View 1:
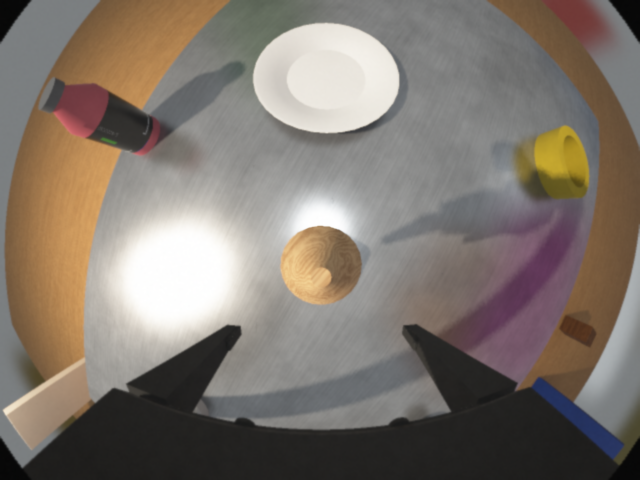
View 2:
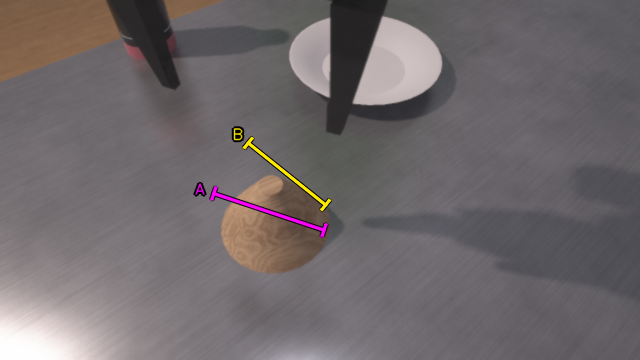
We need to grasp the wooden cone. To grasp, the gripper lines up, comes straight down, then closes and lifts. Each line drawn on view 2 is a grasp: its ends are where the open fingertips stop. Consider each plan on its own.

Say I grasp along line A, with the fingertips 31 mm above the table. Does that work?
No

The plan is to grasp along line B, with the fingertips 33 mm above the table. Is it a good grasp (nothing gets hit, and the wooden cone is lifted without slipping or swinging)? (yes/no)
no
